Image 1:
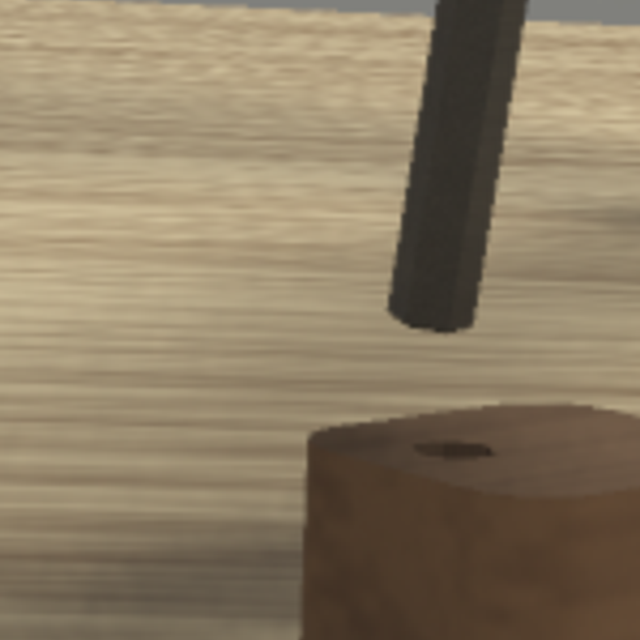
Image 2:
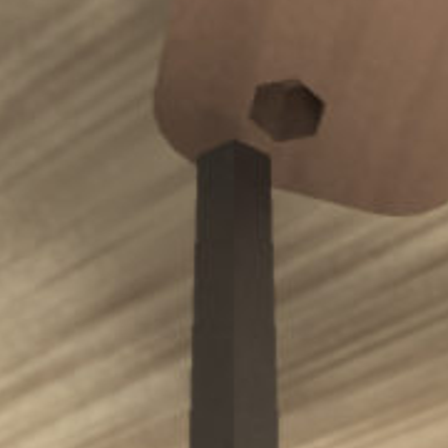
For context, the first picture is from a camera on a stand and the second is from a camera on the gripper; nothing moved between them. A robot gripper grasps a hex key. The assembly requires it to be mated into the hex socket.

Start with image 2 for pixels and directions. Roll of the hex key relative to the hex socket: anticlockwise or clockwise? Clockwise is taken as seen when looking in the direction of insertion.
anticlockwise

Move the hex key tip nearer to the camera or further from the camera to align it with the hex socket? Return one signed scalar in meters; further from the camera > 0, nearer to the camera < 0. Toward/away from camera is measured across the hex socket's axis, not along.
0.0003

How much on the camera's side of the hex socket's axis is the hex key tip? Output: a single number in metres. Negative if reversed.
0.0003
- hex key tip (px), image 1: (429, 322)
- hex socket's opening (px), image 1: (453, 450)
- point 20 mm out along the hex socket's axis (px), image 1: (465, 203)
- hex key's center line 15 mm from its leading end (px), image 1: (459, 142)
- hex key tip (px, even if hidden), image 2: (233, 169)
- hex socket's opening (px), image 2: (286, 110)
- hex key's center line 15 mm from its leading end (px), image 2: (233, 290)
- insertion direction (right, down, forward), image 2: [0.14, -0.74, 0.66]
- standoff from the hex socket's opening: 0.0098 m
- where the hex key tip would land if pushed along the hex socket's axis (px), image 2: (248, 100)
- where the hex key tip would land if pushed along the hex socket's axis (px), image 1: (423, 442)

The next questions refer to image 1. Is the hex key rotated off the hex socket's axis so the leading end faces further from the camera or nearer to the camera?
further

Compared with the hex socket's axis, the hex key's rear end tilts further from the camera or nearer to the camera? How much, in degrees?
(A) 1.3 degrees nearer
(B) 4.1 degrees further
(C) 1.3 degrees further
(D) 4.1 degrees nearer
D
